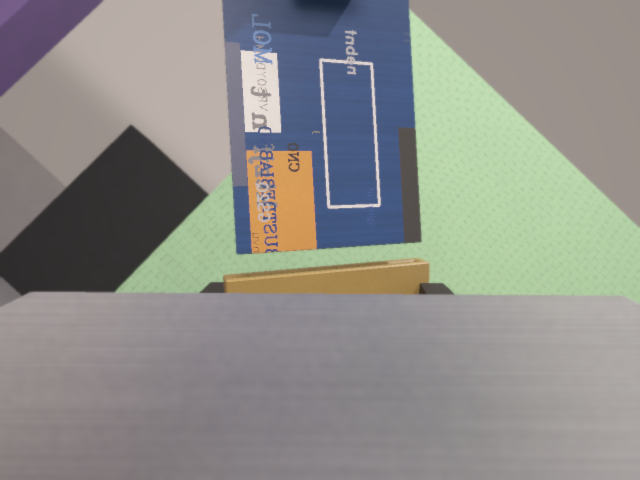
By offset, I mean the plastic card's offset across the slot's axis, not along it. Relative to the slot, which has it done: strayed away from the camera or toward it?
toward
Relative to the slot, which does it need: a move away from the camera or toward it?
away
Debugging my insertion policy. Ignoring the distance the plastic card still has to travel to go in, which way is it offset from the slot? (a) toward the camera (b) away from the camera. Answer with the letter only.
a
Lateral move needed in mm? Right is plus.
-1.2 mm
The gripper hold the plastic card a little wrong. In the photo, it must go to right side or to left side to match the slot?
Left side
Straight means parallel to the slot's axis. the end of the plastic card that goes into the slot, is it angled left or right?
right
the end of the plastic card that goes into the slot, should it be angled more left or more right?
left
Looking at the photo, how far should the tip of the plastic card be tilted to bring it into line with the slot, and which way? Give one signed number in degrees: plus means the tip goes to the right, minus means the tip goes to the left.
-2°
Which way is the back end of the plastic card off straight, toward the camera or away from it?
Away from the camera, by 8°.
